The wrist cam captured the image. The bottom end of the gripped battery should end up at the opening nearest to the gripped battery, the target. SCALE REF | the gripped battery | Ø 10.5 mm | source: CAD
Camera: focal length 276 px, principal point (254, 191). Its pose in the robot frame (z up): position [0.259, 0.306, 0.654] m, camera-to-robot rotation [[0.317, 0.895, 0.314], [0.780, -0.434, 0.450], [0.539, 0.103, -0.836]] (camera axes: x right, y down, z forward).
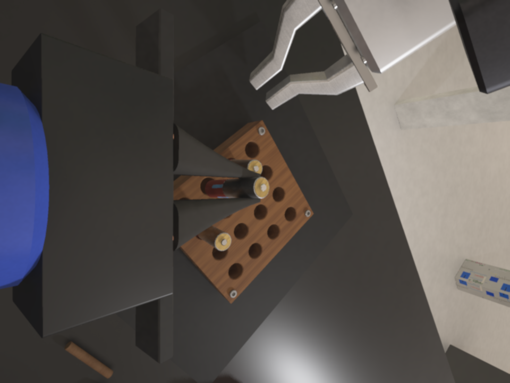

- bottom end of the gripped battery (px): (212, 188)
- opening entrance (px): (208, 186)
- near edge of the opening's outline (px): (200, 184)
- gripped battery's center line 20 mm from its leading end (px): (232, 188)
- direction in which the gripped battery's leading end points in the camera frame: [-0.67, 0.01, 0.74]
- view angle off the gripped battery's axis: 33 degrees
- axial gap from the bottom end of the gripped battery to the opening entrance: 11.7 mm
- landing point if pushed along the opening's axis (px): (204, 187)
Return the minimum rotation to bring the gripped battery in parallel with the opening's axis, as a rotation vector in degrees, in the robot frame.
[11, 2, 0]
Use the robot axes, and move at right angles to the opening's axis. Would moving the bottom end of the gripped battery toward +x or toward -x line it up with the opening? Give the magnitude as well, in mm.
0.7 mm +x
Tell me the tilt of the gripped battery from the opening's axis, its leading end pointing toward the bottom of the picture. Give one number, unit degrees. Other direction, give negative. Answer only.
+8
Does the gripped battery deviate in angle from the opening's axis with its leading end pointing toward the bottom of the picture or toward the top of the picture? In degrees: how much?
8 degrees down
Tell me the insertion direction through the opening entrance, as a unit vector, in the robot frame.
[0.00, 0.00, -1.00]
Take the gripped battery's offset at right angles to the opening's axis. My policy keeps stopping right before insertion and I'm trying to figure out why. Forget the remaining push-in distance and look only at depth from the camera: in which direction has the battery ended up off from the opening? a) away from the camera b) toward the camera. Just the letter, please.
b
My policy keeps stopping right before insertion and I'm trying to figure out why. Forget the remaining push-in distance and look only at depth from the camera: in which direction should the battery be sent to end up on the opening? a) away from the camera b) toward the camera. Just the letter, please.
a
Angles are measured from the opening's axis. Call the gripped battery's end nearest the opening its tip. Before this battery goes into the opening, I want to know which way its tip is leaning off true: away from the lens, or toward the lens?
Toward the lens
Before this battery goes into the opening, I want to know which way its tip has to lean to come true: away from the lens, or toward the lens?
Away from the lens
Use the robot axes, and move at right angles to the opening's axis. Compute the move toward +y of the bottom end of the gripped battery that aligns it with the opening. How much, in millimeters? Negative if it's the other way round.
+2.9
